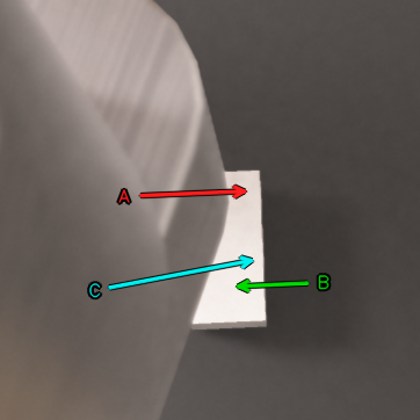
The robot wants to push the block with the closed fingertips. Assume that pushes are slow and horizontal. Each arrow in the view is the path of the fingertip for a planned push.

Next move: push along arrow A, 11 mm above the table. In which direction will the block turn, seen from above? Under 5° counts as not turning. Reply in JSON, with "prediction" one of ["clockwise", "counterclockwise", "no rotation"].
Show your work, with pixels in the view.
The push goes from (141, 195) to (244, 191).
In the view, it goes mostly right.
The center of mass is at (225, 252).
The push's line passes above the center of mass.
Pushing right, above the center of mass, turns it clockwise.
Answer: {"prediction": "clockwise"}
